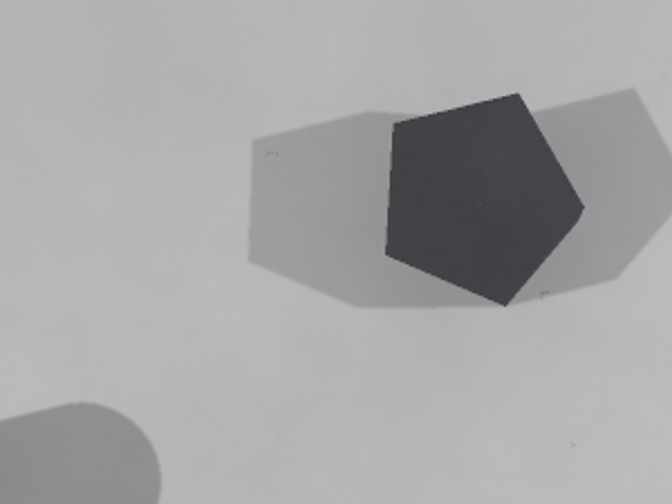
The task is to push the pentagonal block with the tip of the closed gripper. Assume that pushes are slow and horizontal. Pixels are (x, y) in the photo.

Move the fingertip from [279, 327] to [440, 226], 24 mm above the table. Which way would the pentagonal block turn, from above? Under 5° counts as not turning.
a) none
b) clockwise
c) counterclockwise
a
